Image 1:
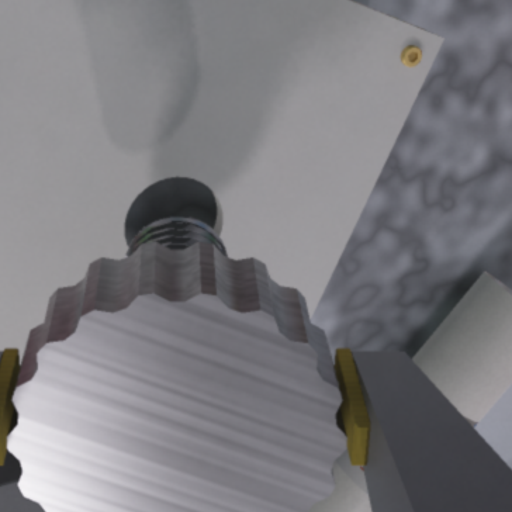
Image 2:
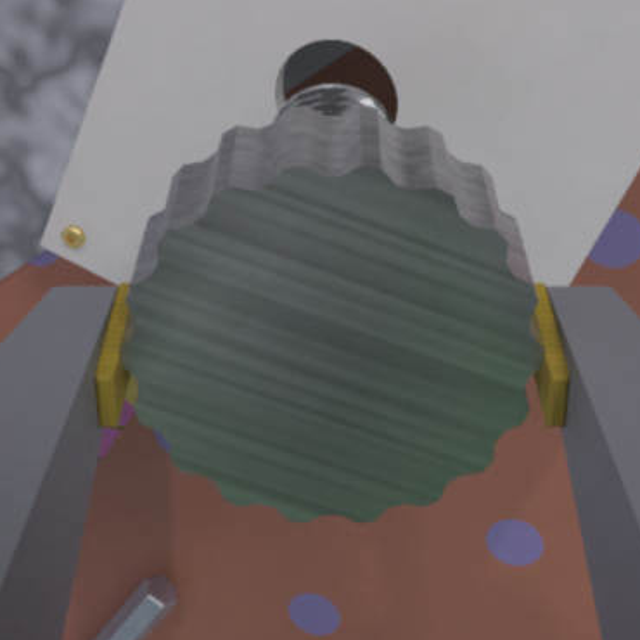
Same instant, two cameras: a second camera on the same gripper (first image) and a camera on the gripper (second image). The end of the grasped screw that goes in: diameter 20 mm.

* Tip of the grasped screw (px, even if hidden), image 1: (177, 261)
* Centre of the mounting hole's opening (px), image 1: (174, 224)
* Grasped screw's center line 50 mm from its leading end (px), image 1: (177, 404)
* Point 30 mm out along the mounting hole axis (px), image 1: (216, 289)
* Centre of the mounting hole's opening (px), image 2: (335, 99)
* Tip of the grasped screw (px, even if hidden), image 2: (332, 141)
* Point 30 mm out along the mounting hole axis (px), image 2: (283, 175)
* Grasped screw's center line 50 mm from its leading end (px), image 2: (332, 309)
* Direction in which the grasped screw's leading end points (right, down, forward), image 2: [0.00, -0.44, 0.90]
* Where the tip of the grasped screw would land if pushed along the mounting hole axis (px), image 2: (358, 101)
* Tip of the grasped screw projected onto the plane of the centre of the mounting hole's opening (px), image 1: (156, 227)
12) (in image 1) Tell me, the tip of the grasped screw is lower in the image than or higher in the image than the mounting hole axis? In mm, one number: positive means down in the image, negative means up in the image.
0
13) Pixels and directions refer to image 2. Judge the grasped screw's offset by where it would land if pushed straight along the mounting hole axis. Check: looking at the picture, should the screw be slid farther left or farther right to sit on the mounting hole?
Farther left
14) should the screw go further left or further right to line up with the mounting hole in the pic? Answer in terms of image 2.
further left
